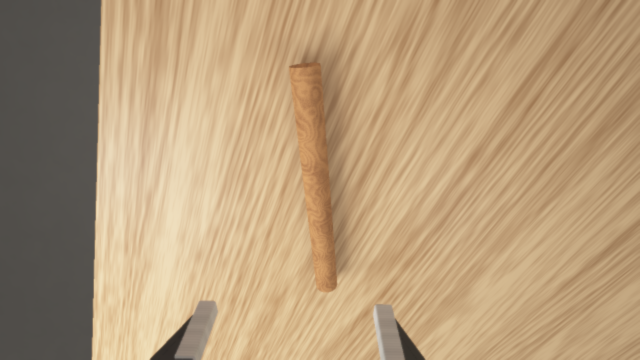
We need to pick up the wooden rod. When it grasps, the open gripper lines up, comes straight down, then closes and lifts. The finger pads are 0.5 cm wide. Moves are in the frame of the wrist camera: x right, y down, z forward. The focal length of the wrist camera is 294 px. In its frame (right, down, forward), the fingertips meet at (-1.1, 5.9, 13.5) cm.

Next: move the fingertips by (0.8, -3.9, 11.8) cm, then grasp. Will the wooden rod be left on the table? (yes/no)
no
